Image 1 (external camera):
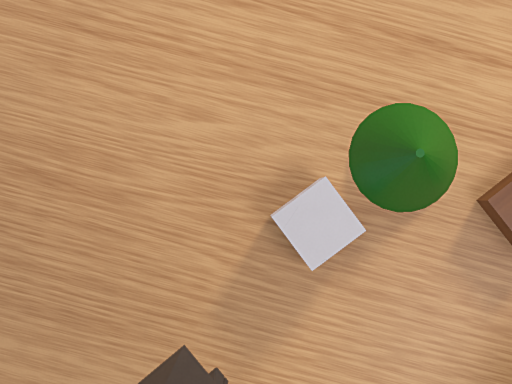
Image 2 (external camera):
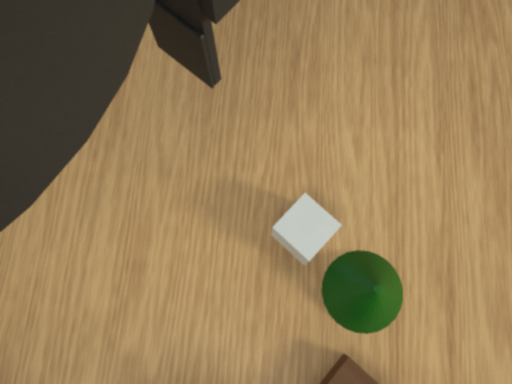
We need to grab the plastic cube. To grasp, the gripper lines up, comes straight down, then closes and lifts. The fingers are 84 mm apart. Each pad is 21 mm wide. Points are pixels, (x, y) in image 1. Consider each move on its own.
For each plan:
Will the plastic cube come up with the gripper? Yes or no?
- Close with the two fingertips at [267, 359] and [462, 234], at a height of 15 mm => No
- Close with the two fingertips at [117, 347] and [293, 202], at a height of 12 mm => No
